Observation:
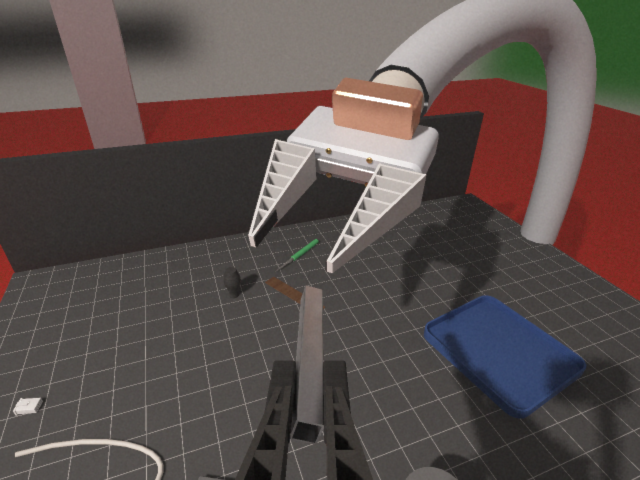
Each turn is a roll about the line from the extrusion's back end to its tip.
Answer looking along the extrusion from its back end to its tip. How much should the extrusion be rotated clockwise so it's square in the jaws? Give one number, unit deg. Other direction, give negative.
-16
